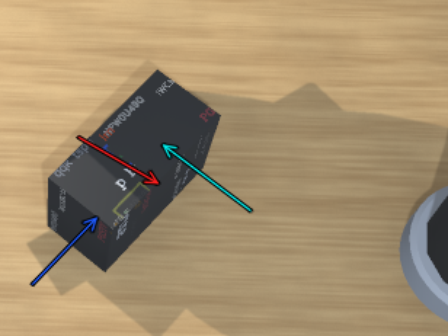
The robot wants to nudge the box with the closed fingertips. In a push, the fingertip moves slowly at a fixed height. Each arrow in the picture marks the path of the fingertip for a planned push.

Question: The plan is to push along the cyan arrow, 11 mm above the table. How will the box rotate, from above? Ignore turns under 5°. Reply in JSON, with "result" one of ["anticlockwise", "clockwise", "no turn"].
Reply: {"result": "anticlockwise"}
